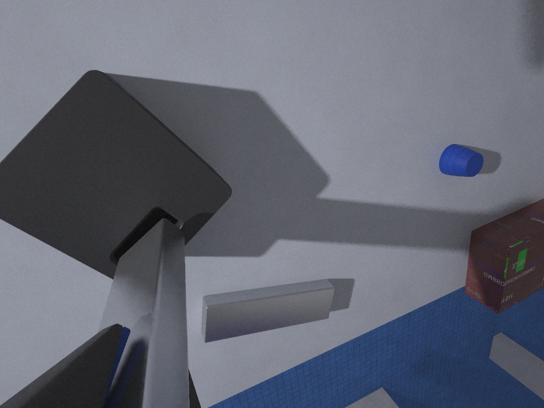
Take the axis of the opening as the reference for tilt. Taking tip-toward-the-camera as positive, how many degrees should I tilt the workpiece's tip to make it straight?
-4 degrees
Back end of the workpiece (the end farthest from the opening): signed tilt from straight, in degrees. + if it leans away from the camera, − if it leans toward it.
4°
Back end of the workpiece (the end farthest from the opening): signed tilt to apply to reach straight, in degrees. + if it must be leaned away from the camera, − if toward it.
-4°
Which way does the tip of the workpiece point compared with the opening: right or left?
Right
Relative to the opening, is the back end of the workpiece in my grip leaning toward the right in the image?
No
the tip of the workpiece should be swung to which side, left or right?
left
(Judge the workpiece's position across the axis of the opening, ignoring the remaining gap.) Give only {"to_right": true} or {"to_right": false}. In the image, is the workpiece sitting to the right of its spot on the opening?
{"to_right": true}
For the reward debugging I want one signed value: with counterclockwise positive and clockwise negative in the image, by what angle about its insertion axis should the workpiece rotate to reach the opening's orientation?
2°
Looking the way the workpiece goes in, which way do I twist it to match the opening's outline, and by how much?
Counterclockwise, 2°
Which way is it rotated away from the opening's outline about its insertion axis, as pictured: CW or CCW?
CW
